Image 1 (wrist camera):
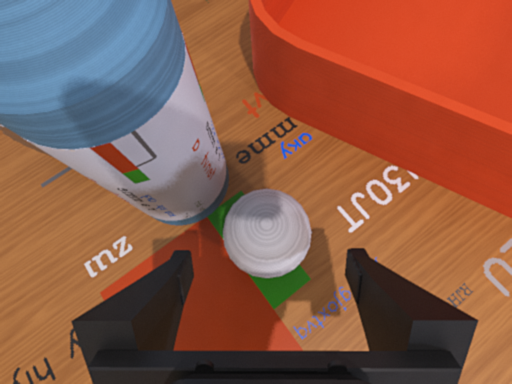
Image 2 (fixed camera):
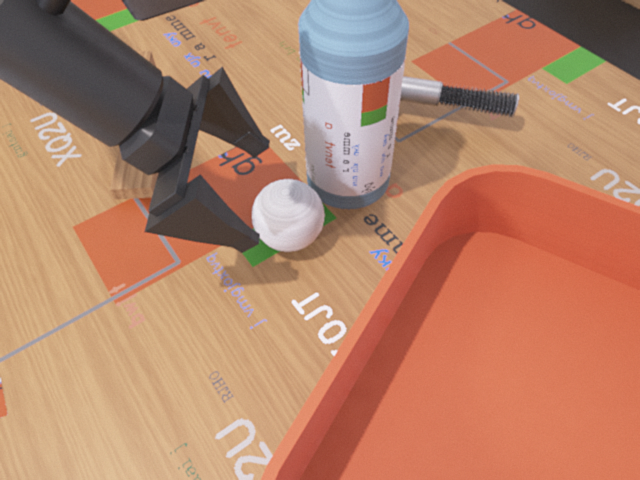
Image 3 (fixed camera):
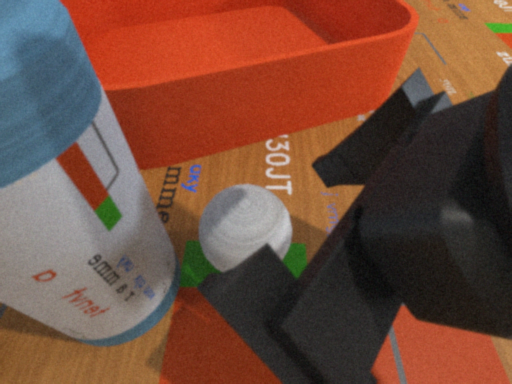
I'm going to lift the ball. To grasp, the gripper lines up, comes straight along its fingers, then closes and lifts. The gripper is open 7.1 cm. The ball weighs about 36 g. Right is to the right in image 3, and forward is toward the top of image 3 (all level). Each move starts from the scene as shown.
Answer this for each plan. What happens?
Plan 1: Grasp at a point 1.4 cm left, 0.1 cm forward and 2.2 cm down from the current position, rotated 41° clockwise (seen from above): A finger hits the bottle on the way in.
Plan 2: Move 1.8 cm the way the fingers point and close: The fingers miss it, and close on air.
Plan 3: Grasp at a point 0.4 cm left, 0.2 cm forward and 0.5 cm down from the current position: The fingers miss it, and close on air.
